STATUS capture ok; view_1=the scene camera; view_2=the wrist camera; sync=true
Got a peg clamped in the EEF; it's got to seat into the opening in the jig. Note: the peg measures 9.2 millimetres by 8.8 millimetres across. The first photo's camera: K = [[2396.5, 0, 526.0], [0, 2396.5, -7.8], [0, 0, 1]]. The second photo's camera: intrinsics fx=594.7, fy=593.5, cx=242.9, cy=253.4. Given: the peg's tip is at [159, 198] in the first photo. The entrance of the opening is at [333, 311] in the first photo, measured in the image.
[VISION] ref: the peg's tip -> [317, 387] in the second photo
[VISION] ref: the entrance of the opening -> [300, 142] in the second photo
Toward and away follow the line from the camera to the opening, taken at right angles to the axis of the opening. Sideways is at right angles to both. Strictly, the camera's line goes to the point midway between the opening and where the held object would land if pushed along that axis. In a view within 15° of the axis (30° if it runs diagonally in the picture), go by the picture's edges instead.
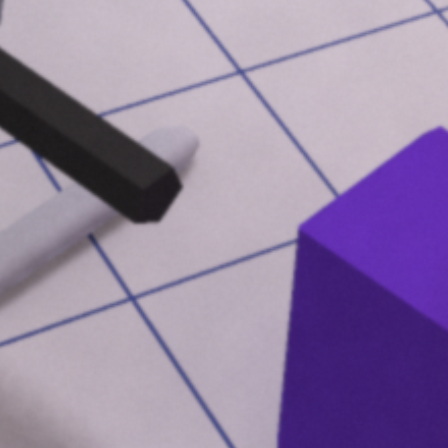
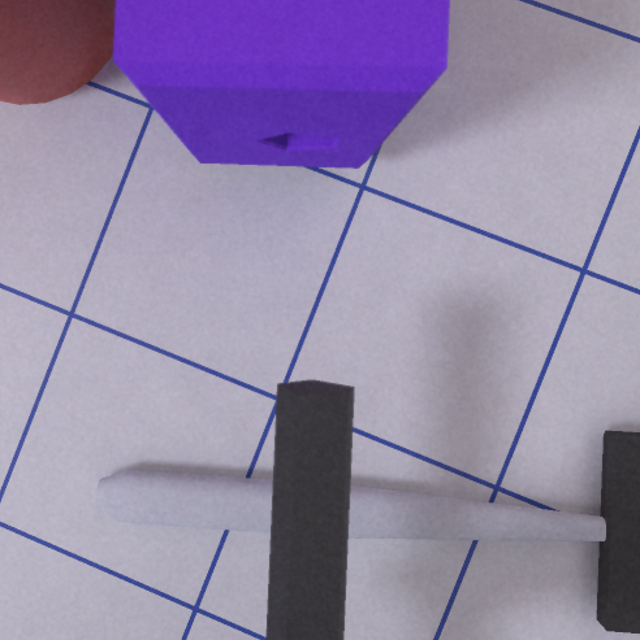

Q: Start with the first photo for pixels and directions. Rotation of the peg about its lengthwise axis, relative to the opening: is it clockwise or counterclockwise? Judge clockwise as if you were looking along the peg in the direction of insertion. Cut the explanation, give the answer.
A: Counterclockwise
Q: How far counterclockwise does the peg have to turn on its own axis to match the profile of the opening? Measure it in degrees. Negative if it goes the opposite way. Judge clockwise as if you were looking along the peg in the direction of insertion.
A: -13.5
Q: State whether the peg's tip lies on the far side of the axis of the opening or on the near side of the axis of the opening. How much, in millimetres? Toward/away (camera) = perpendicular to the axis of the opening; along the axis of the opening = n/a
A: Near side, 4 mm
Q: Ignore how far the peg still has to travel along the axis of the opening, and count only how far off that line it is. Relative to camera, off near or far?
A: Near
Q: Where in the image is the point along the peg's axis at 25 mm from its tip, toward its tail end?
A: [30, 108]
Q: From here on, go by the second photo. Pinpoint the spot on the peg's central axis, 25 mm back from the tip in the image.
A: [308, 603]
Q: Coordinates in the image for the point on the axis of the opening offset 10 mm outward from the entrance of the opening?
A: [296, 224]
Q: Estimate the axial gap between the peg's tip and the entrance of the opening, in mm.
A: 29 mm
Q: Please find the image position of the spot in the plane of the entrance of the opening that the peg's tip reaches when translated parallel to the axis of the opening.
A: [328, 138]
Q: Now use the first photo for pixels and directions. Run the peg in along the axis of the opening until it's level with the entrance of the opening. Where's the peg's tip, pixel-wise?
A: [319, 310]
